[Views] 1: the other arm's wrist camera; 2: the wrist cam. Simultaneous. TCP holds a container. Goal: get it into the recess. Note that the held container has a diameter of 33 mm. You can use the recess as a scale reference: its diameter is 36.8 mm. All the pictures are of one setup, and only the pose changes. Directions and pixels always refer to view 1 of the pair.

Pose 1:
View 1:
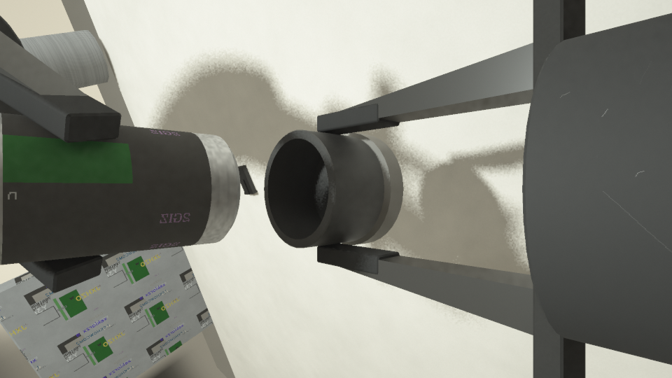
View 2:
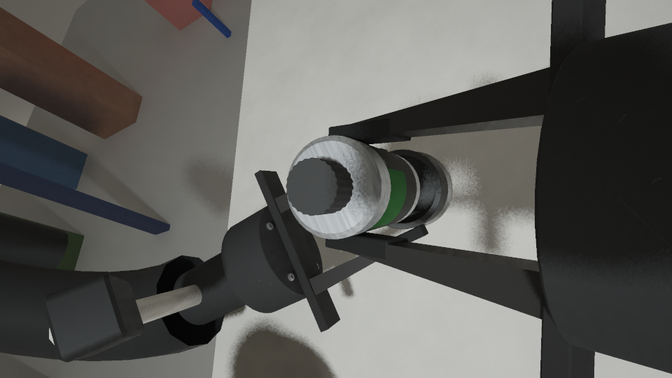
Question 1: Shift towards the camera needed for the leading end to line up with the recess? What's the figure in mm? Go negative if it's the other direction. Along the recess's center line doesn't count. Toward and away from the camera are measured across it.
0.0

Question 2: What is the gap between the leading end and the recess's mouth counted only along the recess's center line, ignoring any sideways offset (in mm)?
29.9 mm

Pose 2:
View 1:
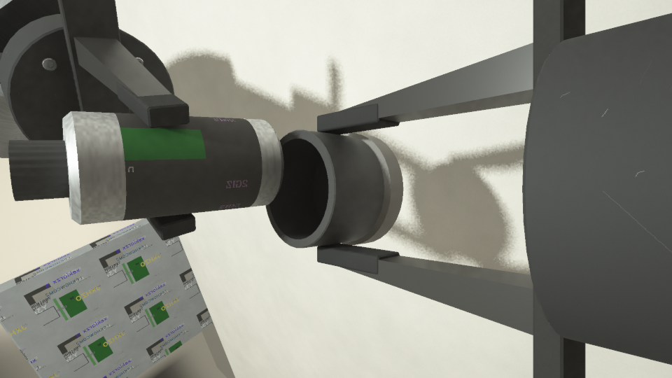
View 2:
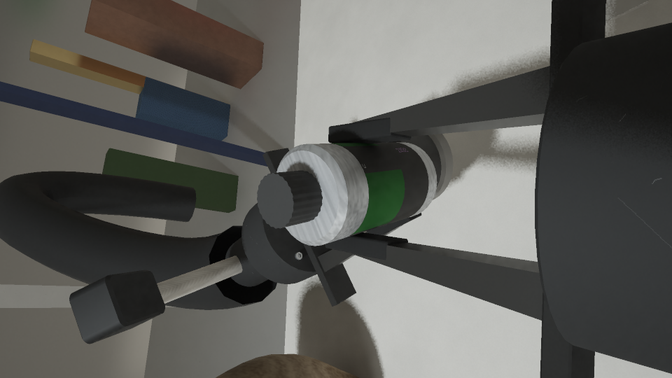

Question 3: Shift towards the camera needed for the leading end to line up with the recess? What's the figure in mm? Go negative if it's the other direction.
+15.6

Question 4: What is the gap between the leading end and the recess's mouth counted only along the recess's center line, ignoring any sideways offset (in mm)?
3.1 mm

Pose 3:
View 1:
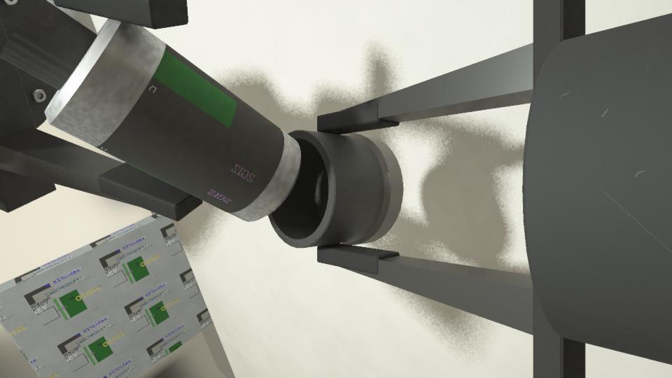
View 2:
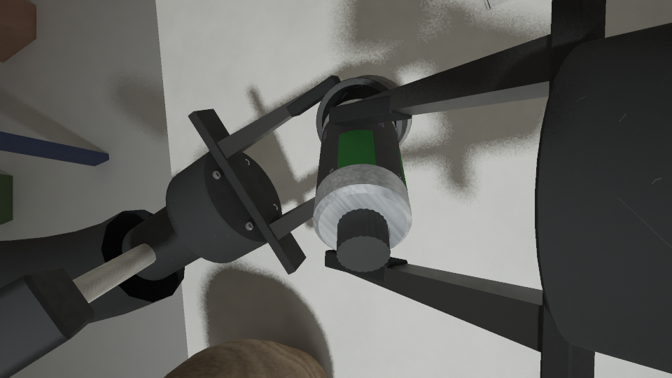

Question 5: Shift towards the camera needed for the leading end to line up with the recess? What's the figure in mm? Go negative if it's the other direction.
+1.2

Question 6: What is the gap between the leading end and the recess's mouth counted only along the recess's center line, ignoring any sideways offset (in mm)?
9.6 mm

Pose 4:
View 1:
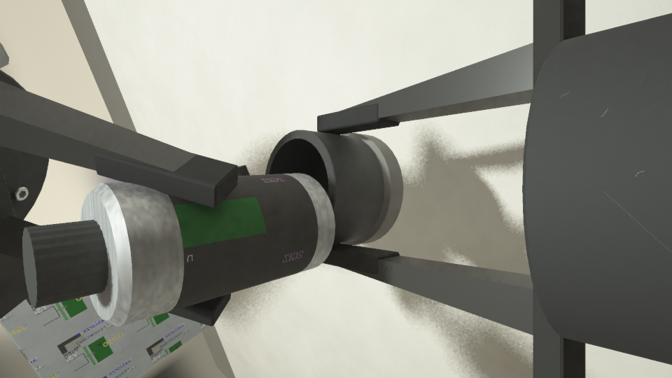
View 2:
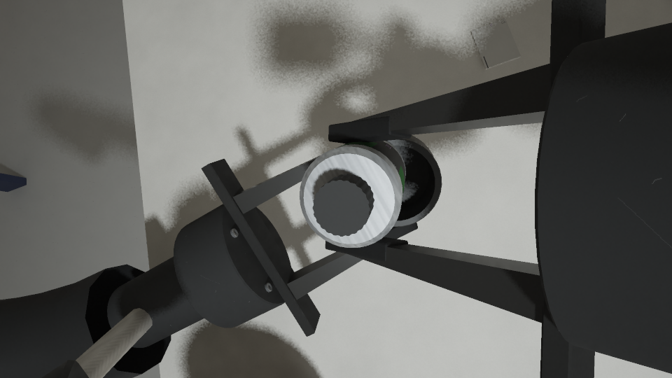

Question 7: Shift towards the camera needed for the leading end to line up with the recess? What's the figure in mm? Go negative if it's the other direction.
-7.0

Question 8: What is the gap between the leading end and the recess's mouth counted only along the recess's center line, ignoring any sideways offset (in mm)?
1.5 mm

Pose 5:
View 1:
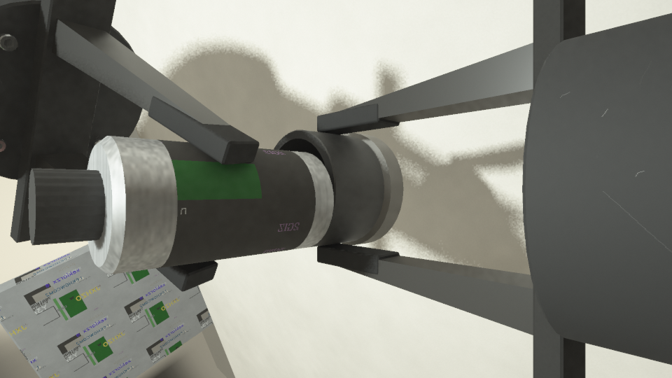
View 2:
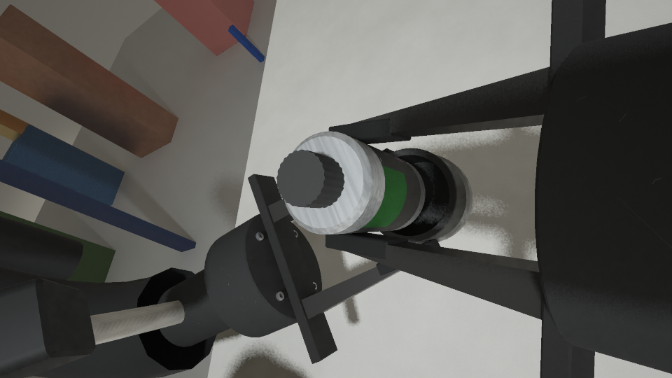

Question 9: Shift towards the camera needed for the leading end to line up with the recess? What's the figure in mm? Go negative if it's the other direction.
-6.8

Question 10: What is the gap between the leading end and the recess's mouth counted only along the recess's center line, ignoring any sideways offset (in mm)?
0.4 mm

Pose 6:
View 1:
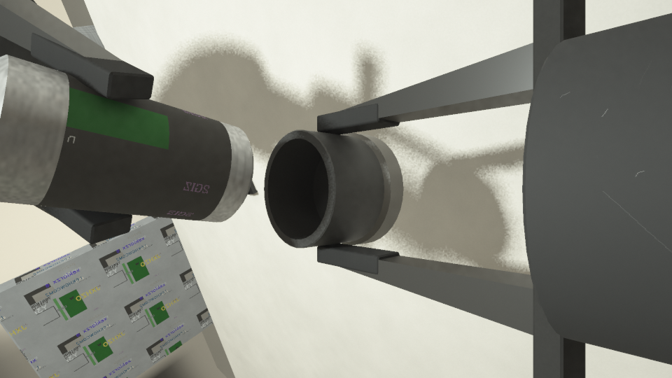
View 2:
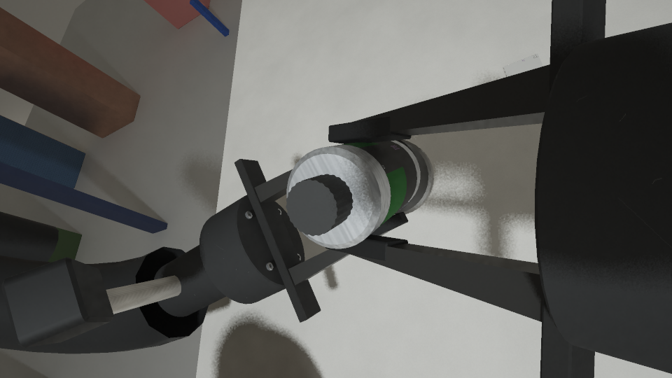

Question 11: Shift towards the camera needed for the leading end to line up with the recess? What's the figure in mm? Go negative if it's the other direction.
+8.9

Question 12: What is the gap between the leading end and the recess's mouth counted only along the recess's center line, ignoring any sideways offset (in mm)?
21.9 mm
